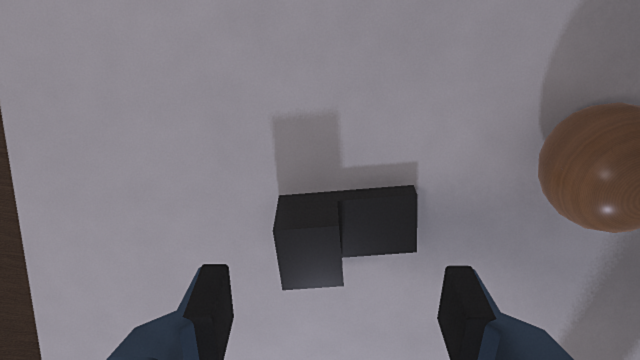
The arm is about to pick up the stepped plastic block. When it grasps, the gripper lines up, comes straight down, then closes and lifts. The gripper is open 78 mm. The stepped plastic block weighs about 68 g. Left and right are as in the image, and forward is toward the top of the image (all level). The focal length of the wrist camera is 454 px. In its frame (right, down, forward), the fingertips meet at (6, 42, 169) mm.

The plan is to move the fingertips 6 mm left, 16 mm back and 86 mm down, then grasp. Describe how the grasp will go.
It's held firmly, and lifts cleanly.

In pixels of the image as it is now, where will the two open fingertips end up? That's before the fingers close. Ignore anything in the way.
(250, 211) and (390, 212)

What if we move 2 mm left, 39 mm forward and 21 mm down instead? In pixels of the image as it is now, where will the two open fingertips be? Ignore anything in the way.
(228, 173) and (436, 175)

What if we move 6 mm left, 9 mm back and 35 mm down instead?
(234, 255) and (407, 256)
